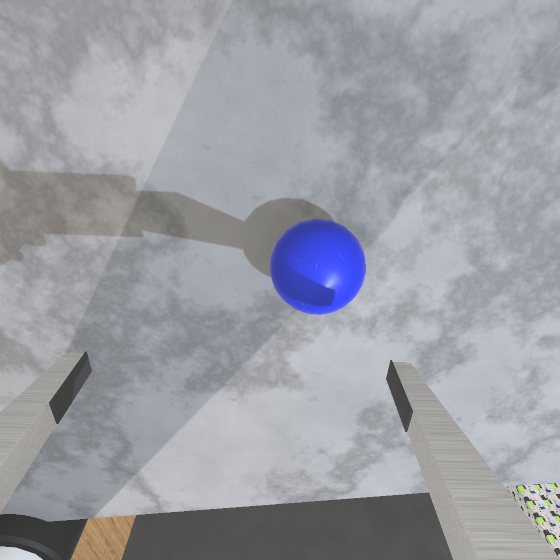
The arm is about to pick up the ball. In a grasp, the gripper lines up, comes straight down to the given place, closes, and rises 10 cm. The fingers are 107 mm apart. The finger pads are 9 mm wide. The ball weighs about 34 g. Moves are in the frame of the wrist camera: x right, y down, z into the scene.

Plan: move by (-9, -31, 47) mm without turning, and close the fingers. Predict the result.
A finger hits the ball on the way in.

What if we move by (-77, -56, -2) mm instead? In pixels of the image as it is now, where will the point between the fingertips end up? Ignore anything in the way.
(22, 207)

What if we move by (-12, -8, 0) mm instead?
(205, 342)

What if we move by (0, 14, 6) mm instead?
(242, 399)

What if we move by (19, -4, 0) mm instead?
(293, 354)

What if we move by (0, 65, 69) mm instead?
(253, 455)

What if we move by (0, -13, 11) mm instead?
(243, 325)

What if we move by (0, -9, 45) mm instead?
(250, 325)

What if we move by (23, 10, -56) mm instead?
(322, 477)
